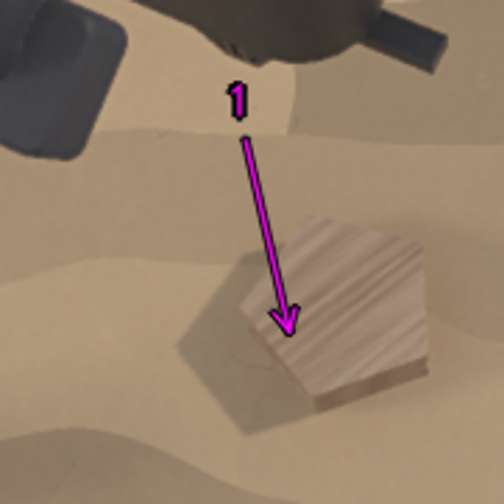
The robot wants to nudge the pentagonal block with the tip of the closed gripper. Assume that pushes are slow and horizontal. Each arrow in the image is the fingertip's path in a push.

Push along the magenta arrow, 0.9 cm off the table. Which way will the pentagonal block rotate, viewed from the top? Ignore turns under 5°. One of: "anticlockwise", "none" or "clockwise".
anticlockwise
